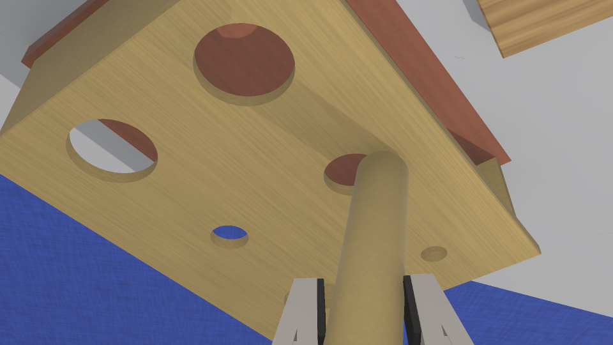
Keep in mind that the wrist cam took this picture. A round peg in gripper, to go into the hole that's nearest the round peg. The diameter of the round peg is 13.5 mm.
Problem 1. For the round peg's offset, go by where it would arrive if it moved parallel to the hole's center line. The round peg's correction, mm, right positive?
-7.5 mm

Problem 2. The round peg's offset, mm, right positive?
7.5 mm

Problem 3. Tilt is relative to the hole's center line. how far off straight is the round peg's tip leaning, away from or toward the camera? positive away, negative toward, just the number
+19°

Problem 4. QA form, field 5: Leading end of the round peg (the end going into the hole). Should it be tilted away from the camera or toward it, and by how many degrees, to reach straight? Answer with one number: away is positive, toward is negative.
-19°

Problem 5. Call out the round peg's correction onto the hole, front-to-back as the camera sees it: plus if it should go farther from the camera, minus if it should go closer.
+1.9 mm

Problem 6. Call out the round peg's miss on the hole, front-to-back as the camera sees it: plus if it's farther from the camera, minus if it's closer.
-1.9 mm

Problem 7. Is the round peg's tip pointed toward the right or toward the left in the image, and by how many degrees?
Toward the right, 7°

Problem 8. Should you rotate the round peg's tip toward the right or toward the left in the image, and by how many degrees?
Toward the left, 7°
